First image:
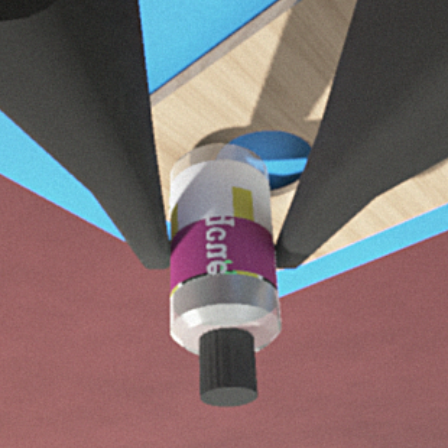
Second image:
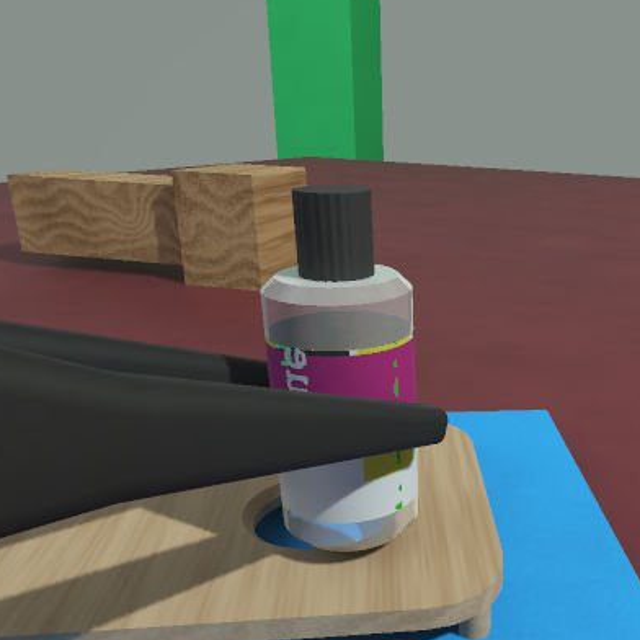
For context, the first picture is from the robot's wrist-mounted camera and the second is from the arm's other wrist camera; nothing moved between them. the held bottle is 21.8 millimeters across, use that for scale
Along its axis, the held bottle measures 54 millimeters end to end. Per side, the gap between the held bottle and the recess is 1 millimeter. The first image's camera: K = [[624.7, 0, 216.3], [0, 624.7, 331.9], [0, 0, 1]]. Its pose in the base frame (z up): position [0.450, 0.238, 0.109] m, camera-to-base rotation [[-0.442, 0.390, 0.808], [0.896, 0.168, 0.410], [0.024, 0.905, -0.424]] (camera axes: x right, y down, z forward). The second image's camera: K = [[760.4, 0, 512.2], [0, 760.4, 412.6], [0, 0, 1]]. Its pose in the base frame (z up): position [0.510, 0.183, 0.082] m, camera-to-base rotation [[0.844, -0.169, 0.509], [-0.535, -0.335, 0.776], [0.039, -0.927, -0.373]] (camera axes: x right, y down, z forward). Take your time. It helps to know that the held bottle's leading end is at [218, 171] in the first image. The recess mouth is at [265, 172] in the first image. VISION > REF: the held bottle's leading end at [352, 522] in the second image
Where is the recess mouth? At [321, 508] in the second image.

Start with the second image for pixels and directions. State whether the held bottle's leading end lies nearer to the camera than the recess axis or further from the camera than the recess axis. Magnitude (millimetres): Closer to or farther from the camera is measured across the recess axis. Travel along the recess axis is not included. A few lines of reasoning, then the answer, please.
The second image: leading end at [352, 522], recess at [321, 508]
The first image: leading end at [218, 171], recess at [265, 172]
Let g be the gap along the axis, d the offset away from the second image's camera, and s the offset to the right in the second image
s ≈ 5.1 mm
In the second image it looks -2.8 mm out along the axis: 0.88 g + 0.48 d - 0.01 s = -2.8
In the first image it looks -10.3 mm across the axis (right is positive): 0.62 d - 0.79 s = -10.3
Solving: g = 2.4 mm, d = -10.1 mm
So: 10.1 mm nearer
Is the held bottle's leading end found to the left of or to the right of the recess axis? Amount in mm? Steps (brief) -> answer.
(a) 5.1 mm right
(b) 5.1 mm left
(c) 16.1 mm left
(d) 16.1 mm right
Leading end at [352, 522], recess at [321, 508]
Gap along the axis ≈ 2.4 mm
Pushed straight in, it lands at [353, 535]
Its miss has a component of 30.0 px to the right
Scale that way ≈ 5.91 px/mm
Offset = 30.0 / 5.91 = 5.1 mm
So: a
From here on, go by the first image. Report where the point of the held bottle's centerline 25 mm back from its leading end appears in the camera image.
[223, 266]
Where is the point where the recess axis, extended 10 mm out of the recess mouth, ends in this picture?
[267, 207]
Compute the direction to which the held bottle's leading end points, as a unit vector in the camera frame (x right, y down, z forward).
[-0.03, -0.90, 0.44]
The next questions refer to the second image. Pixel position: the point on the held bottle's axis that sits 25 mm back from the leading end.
[343, 382]
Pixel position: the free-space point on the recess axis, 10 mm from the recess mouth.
[318, 457]
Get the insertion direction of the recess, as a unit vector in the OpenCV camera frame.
[-0.04, 0.93, 0.37]
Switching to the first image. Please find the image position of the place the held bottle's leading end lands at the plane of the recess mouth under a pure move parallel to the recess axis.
[218, 162]
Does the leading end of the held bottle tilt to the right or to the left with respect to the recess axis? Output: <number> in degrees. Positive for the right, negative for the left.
-1
